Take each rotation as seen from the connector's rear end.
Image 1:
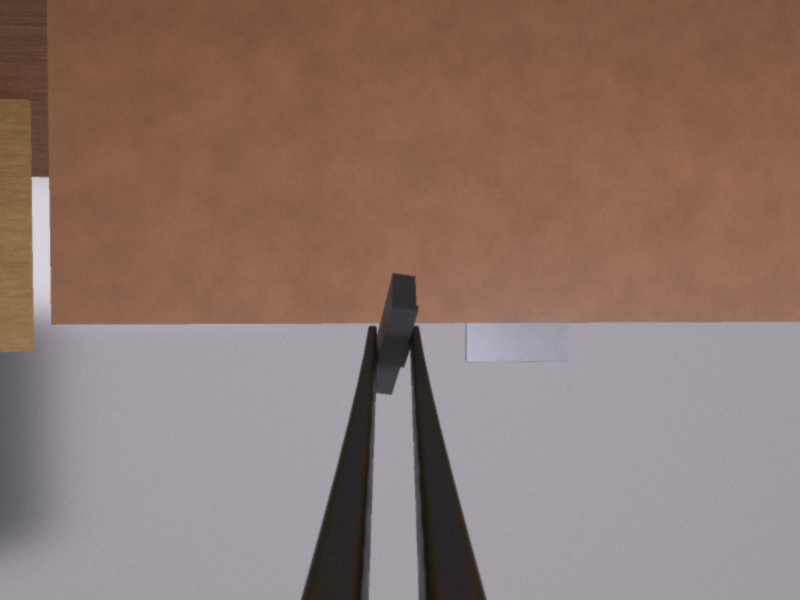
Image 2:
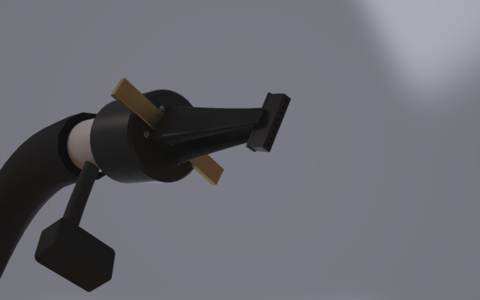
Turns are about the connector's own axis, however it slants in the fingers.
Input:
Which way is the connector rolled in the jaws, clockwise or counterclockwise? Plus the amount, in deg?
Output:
Clockwise, 11°
